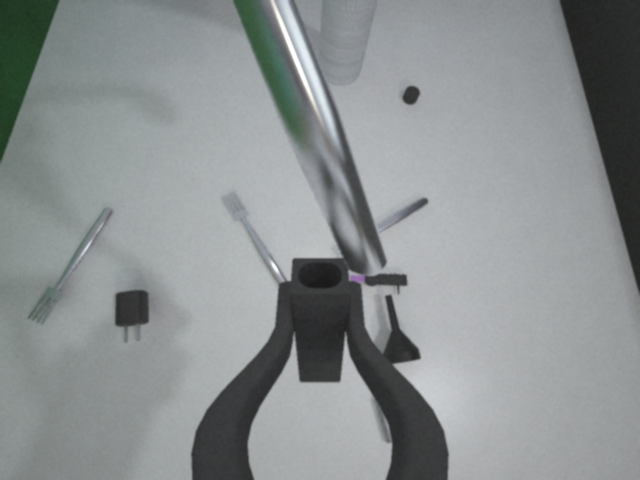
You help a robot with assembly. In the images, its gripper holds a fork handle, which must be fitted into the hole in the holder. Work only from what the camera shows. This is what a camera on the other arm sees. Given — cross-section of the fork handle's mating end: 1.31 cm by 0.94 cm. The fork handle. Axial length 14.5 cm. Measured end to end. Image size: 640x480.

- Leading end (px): (369, 268)
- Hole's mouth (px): (320, 275)
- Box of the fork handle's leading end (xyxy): [357, 261, 381, 276]
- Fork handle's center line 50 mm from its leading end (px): (314, 129)
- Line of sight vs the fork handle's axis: 40°
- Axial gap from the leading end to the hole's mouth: 2.7 mm
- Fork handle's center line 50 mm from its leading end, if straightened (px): (393, 117)
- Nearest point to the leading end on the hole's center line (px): (320, 269)
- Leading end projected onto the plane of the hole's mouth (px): (368, 273)
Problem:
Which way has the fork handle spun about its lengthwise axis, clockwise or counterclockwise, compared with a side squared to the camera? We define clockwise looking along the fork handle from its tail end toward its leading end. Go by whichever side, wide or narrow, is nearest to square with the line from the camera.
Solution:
Clockwise
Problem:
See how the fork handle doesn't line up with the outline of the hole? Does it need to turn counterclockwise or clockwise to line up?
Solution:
counterclockwise
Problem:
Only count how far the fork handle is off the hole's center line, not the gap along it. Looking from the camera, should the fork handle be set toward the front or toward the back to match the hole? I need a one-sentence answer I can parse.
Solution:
It should be set toward the front.
